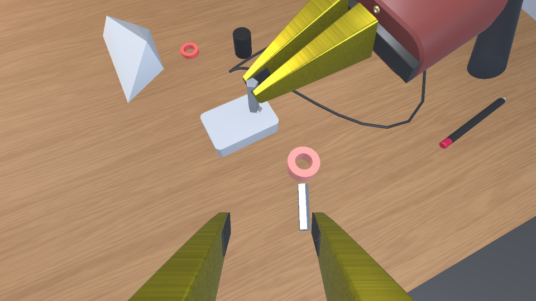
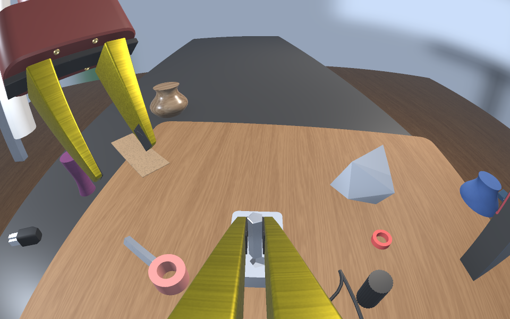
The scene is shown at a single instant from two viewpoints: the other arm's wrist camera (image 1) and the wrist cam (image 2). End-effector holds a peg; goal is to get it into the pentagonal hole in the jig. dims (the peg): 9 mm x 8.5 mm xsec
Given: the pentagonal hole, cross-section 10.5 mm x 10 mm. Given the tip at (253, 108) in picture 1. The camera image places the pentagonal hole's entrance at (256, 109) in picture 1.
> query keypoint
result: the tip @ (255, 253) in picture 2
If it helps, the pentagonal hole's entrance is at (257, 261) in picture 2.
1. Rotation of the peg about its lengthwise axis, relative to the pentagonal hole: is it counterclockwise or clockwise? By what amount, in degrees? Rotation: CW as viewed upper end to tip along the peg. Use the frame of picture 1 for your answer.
2 deg counterclockwise
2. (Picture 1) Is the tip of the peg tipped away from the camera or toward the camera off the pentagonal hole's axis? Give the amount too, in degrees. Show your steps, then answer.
Tip at (253, 108)
30 mm back along its center line: (252, 87)
If it were straight, that would be at (252, 87)
The difference has a component of 0.5 px toward the camera
At about 1.07 px/mm, that's 0.5 / 1.07 = 0.5 mm
Its upper end leans asin(0.5 / 30) = 1° that way, so its tip points away from the camera
Answer: 1 deg away
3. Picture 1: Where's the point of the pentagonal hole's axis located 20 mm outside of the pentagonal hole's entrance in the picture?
(255, 95)
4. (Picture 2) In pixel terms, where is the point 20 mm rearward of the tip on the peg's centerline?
(255, 235)
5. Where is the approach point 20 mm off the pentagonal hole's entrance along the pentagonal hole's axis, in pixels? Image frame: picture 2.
(258, 244)
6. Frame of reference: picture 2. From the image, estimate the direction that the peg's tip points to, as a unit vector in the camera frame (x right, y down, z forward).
[0.01, 0.83, 0.56]
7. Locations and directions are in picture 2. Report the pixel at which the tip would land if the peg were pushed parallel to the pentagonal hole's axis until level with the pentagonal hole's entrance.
(255, 257)
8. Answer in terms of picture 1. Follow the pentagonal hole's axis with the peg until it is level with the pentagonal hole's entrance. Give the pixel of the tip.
(253, 111)
